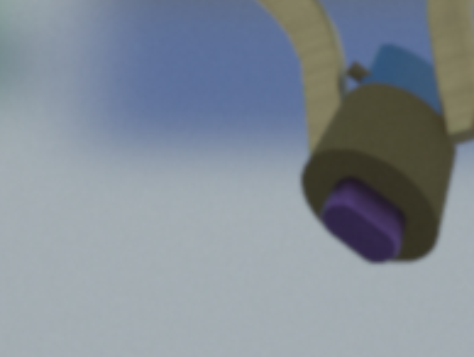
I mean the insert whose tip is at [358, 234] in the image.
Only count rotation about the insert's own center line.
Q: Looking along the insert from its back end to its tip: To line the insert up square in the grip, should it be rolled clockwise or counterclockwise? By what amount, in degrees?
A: Counterclockwise, 30°
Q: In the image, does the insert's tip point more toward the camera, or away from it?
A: Toward
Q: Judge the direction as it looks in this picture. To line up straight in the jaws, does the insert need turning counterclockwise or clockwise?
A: Clockwise
